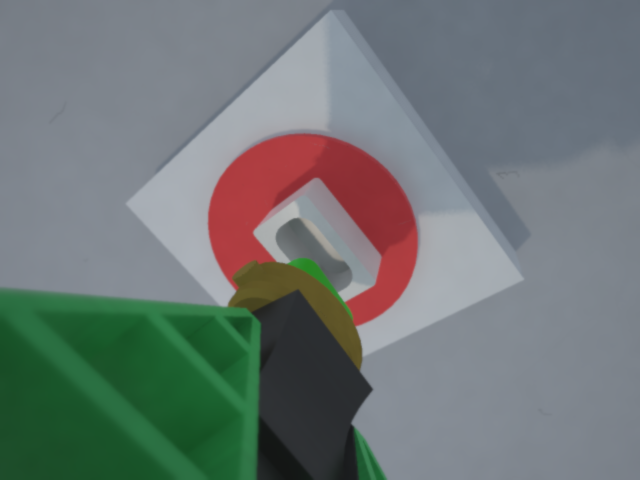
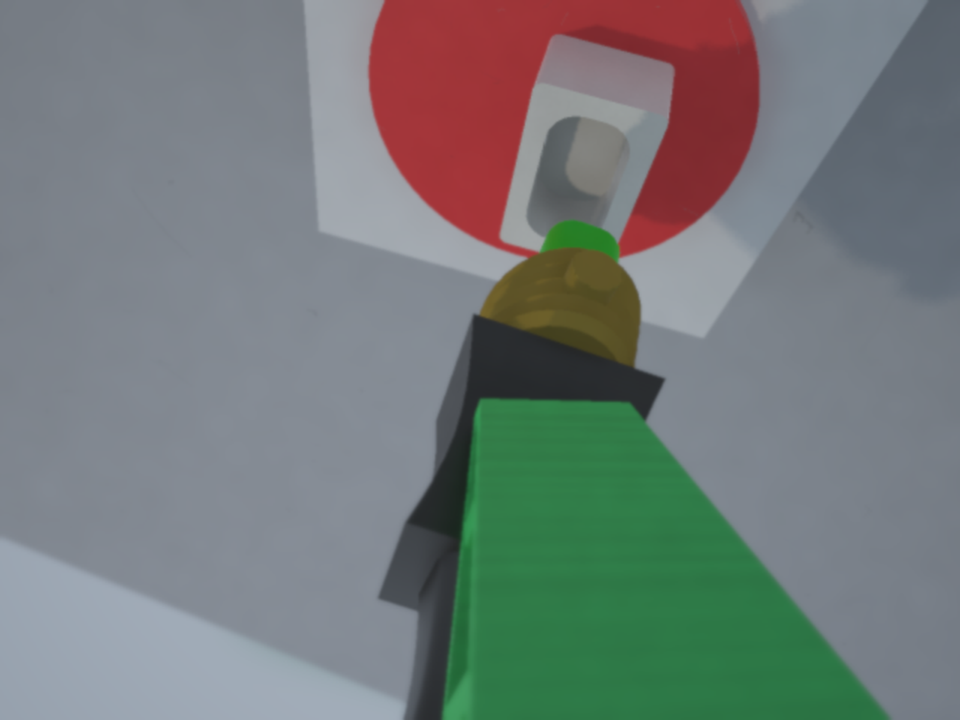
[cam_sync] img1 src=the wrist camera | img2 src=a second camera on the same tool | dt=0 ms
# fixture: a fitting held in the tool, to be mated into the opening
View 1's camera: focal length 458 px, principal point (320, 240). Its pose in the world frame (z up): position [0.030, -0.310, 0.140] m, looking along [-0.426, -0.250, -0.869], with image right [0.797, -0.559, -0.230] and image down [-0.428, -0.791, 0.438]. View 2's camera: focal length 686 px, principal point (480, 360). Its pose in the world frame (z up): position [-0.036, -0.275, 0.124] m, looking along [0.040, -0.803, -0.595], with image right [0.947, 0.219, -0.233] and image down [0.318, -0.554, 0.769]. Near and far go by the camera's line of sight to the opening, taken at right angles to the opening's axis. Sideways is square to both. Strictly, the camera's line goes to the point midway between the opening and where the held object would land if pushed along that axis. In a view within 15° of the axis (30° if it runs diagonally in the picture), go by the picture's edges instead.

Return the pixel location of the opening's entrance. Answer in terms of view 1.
(314, 257)
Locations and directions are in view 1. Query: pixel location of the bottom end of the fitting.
(317, 295)
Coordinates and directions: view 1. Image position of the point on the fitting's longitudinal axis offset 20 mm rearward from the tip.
(294, 348)
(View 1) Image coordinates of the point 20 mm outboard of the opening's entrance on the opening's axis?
(293, 297)
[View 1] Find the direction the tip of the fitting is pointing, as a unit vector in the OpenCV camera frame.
[0.23, -0.44, 0.87]
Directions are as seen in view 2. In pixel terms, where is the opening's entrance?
(574, 186)
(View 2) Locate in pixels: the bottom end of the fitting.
(567, 274)
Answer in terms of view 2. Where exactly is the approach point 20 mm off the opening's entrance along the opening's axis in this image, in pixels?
(553, 273)
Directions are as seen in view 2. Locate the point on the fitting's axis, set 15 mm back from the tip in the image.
(550, 350)
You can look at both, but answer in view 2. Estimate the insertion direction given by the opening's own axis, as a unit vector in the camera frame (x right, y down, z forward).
[0.23, -0.77, 0.60]
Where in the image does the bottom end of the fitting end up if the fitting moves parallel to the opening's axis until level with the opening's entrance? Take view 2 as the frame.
(581, 210)
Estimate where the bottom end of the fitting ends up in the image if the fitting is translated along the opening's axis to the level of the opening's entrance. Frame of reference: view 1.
(330, 265)
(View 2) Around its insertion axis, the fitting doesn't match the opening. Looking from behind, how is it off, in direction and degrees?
Clockwise by 5°
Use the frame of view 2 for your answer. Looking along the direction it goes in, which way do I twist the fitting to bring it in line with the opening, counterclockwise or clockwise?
Twist it 5° counterclockwise.
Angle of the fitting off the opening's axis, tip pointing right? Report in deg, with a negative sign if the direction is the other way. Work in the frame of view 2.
0
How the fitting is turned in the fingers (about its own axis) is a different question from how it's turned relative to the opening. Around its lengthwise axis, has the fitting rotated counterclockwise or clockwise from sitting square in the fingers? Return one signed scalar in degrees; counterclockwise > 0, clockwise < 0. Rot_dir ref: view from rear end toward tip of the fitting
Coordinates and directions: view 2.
-5
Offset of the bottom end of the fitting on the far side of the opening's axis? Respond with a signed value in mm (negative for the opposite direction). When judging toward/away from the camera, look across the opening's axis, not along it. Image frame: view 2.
4.4
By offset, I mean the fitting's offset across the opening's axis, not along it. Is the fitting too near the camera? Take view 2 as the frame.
No
